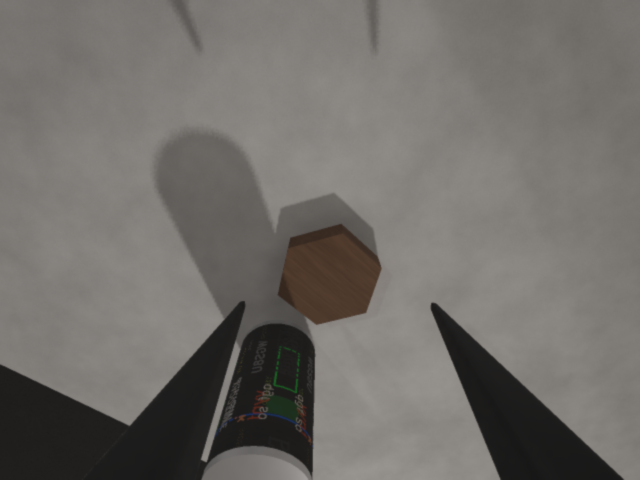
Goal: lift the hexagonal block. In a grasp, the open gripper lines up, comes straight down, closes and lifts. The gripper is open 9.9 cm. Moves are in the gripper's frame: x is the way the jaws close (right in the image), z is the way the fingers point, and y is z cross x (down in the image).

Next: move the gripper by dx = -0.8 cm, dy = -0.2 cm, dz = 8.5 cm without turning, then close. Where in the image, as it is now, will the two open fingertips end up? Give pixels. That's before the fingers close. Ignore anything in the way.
[255, 236] and [388, 237]

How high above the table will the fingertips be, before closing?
0.9 cm

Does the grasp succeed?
No.

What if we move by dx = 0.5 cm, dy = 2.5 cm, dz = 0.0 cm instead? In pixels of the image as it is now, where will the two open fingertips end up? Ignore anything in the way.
[257, 341] and [433, 342]

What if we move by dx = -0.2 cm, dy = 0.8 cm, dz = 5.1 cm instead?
[257, 269] and [404, 271]

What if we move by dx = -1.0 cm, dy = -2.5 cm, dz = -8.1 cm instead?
[153, 389] and [485, 392]

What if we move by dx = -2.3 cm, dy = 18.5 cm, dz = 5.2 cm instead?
[247, 446] and [360, 447]
